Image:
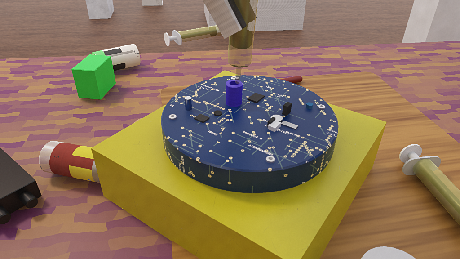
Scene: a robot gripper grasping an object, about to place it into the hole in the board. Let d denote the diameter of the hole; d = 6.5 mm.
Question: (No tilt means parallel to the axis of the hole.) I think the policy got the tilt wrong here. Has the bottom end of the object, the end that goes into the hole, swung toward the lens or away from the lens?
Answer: away

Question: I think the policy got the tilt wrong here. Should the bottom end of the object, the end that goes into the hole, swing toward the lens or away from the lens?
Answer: toward

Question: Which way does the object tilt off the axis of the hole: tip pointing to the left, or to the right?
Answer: left

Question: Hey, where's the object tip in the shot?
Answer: [237, 82]

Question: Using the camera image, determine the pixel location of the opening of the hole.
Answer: [234, 83]

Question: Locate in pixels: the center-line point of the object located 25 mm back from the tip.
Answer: [240, 50]

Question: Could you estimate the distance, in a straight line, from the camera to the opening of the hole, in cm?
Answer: 24.0 cm

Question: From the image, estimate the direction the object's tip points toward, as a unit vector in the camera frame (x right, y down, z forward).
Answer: [-0.05, 0.71, 0.70]

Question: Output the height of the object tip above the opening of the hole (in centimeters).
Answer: 0.04

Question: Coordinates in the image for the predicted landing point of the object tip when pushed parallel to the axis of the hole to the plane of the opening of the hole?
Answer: [237, 82]

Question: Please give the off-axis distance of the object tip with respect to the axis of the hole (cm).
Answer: 0.25
